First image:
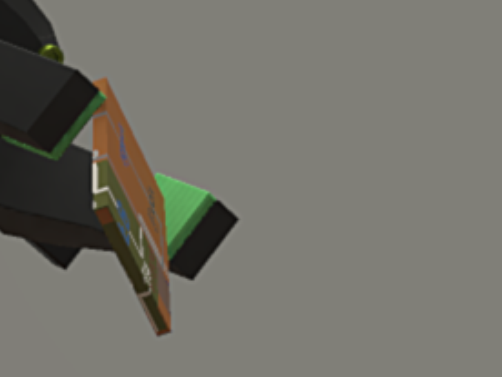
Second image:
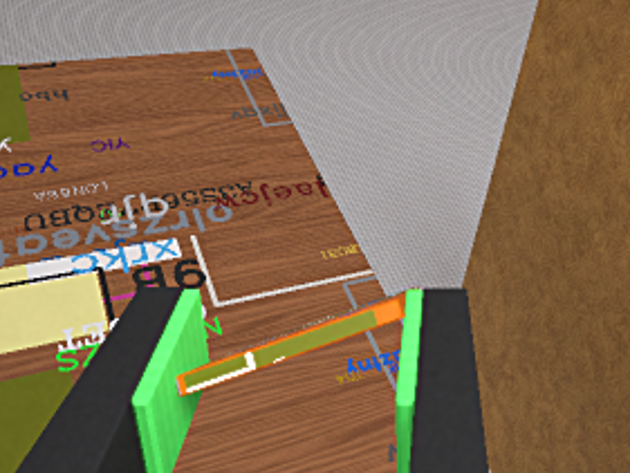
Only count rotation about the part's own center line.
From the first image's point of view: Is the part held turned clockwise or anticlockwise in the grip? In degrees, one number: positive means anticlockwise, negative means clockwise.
-19
